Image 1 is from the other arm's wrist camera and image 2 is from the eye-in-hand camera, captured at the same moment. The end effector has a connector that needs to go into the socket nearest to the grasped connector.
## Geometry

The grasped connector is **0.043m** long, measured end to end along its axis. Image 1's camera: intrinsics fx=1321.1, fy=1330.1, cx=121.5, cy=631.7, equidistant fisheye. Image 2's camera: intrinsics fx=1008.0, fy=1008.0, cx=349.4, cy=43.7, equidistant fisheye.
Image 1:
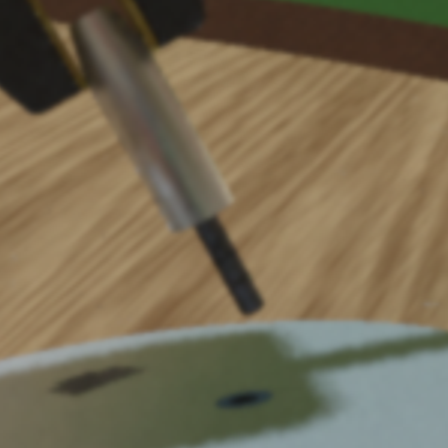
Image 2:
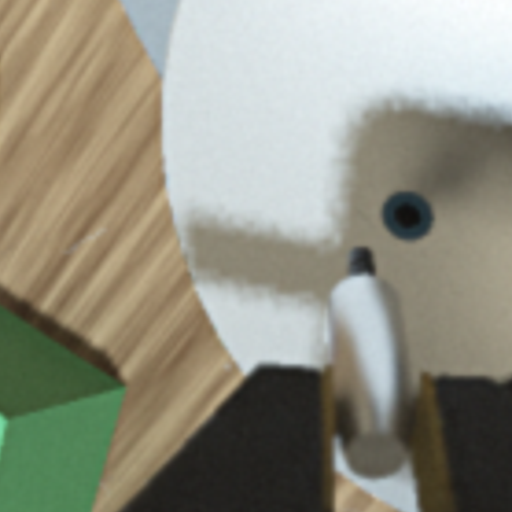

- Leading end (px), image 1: (254, 311)
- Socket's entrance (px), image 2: (407, 216)
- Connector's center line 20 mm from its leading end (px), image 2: (366, 333)
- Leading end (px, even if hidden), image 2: (360, 256)
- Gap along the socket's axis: 10.6 mm
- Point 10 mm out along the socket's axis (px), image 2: (388, 243)
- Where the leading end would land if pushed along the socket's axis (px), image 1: (267, 390)

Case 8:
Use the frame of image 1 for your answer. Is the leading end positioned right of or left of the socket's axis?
Right

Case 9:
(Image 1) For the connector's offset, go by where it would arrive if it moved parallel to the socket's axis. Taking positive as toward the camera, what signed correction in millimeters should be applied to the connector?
+2.7 mm
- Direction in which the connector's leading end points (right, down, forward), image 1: [0.49, 0.79, 0.37]

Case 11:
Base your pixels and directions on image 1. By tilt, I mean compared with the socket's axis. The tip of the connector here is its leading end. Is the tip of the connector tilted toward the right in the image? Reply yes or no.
yes

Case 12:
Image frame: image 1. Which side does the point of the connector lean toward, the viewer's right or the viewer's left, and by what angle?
The viewer's right, 18°
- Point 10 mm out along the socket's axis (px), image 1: (231, 324)
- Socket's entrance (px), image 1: (244, 399)
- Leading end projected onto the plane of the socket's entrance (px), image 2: (381, 226)
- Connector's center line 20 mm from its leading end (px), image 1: (179, 174)

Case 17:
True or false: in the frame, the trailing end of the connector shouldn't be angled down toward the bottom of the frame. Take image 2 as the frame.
True

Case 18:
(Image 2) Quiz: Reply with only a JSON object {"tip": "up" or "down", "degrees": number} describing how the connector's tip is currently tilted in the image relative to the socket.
{"tip": "up", "degrees": 2}
